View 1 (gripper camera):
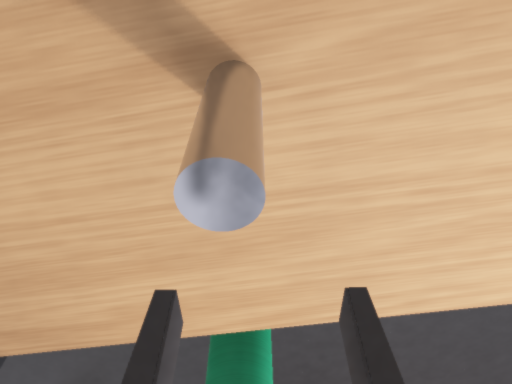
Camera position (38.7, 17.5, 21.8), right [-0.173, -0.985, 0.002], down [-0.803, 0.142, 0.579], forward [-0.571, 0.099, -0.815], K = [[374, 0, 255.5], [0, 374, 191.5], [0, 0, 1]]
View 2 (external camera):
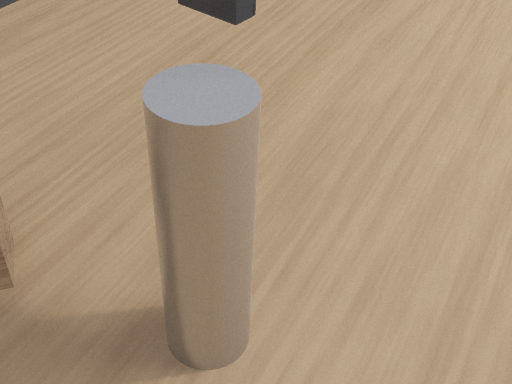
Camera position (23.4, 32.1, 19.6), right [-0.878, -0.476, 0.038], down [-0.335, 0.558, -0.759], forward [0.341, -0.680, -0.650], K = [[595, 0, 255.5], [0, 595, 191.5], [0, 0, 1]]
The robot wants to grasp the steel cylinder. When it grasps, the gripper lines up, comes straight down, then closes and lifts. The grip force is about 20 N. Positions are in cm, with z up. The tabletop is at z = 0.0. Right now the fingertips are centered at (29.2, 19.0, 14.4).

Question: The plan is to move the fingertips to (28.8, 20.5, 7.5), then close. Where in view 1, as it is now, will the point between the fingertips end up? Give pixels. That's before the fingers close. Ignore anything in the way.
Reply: (230, 194)

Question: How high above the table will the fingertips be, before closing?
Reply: 7.5 cm

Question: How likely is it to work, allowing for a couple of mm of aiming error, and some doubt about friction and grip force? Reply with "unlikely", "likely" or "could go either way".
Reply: unlikely

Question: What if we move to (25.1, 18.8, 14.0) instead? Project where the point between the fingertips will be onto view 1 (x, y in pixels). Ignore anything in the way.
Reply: (284, 366)

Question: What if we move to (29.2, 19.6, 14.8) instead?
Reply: (243, 319)

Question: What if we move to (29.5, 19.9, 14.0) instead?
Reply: (232, 293)

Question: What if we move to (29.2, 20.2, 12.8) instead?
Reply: (227, 271)

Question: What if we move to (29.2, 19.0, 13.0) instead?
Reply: (260, 273)

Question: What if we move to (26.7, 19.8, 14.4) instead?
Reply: (252, 353)

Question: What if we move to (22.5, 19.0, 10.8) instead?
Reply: (282, 331)
